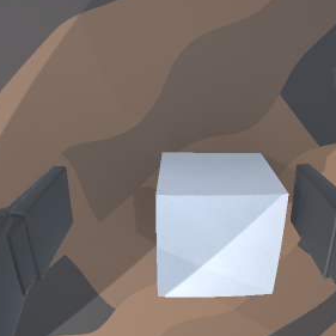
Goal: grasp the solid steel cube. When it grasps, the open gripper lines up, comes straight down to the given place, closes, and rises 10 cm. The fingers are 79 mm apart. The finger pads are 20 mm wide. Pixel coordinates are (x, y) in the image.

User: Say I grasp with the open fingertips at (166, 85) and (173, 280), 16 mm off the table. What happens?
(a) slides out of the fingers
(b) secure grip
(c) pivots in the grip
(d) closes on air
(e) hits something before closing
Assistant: b
